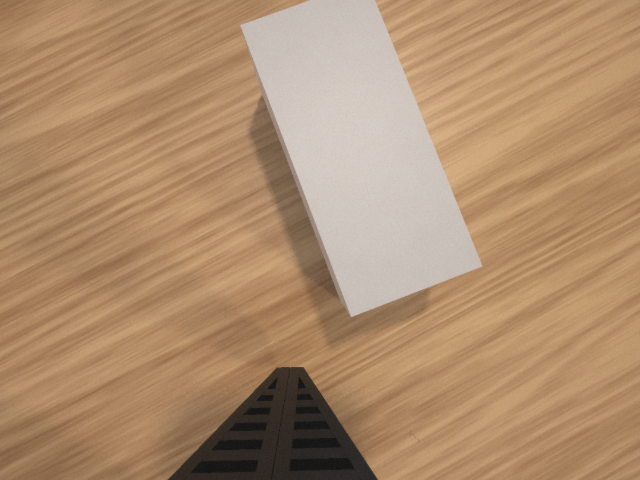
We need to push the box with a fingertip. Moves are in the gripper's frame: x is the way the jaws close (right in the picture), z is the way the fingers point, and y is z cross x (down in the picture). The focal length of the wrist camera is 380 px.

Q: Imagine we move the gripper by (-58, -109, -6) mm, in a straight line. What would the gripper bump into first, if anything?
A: Nothing

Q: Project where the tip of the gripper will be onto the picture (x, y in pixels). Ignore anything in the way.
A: (93, 63)

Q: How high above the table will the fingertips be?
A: 36 mm

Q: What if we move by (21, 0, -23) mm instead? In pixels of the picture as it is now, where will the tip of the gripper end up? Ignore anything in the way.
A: (352, 415)

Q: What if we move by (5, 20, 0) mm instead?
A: (305, 430)
